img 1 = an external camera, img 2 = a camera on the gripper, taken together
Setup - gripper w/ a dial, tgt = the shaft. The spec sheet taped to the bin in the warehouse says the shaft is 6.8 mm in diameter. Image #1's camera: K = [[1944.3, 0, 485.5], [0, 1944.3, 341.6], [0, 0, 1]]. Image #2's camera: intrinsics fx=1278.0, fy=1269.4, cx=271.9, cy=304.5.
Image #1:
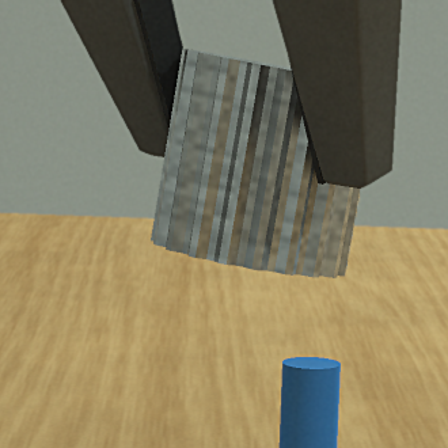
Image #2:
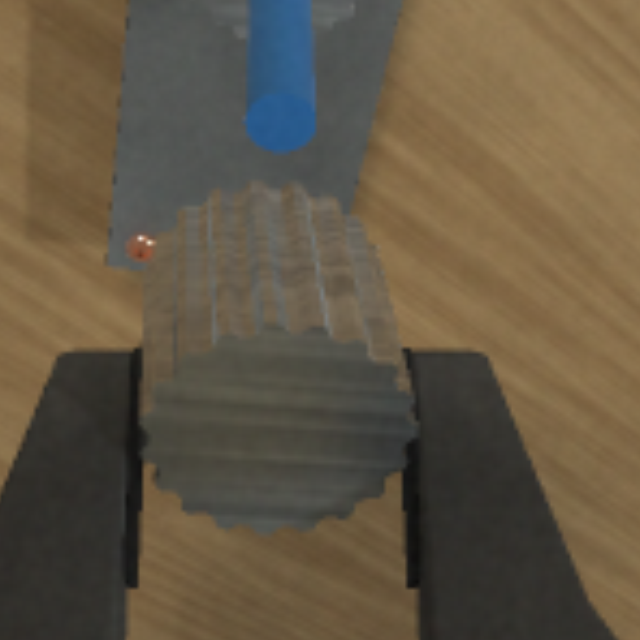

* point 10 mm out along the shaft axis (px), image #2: (281, 186)
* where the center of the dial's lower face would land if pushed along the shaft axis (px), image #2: (263, 197)
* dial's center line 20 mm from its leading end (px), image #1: (279, 81)
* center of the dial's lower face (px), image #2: (263, 283)
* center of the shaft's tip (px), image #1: (311, 362)
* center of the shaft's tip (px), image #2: (280, 123)
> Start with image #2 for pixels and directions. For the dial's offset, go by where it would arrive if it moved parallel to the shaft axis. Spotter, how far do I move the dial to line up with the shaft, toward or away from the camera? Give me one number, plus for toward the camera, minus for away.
+9.0 mm
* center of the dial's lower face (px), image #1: (248, 257)
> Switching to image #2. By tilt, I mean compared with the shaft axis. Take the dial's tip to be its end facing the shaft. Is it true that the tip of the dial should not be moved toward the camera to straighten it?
No
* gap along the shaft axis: 13.0 mm
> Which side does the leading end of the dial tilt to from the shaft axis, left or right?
left
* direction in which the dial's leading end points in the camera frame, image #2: [-0.06, -0.58, 0.81]
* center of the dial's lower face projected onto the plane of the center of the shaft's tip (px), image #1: (245, 369)
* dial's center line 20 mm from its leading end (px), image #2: (277, 422)
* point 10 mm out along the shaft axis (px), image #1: (314, 278)
